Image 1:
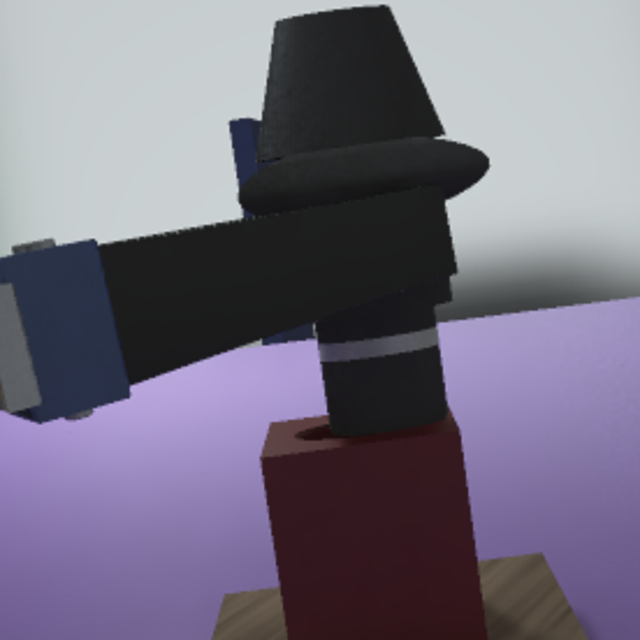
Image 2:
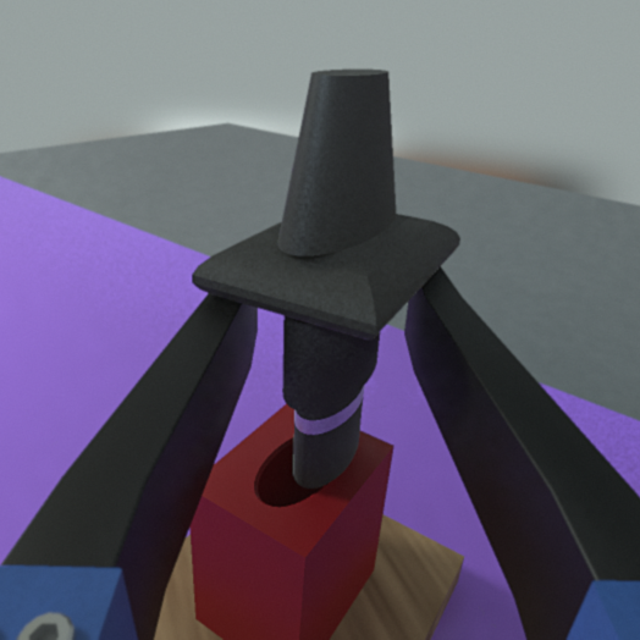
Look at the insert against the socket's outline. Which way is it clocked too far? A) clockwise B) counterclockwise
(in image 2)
B
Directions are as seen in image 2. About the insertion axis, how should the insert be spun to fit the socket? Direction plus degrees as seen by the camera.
CW 4°
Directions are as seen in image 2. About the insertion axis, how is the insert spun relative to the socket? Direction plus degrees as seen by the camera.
CCW 4°
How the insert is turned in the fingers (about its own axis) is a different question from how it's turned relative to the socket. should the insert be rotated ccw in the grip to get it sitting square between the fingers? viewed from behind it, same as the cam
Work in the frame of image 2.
yes
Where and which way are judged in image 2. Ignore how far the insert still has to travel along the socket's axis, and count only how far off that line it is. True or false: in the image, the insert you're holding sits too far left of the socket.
False
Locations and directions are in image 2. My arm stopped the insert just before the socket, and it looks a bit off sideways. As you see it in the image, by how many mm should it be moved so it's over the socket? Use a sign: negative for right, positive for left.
+6.8 mm
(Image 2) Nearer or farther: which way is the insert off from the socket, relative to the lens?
Farther
